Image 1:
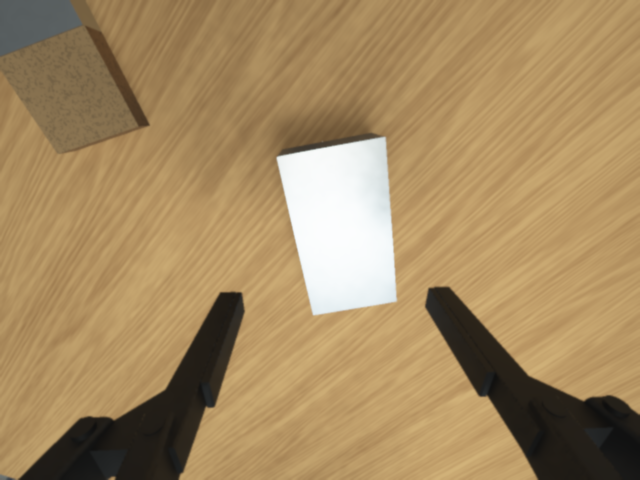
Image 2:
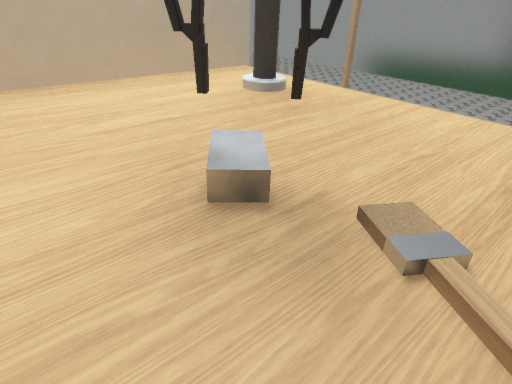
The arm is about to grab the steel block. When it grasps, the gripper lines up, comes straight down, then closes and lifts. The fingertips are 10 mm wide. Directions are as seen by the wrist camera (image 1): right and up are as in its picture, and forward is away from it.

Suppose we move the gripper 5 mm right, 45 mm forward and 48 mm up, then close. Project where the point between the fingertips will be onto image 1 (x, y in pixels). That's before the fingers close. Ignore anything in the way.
(340, 199)

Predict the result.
It swings in the fingers, since they grip too far from its center of mass.

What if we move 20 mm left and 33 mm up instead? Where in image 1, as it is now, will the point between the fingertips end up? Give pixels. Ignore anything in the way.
(288, 219)

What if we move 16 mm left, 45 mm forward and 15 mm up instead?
(303, 255)

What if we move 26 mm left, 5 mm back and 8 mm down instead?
(269, 322)

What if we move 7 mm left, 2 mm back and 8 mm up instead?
(319, 280)

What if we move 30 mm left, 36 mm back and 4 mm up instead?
(234, 312)

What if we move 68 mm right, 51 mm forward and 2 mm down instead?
(445, 285)

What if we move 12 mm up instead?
(336, 270)
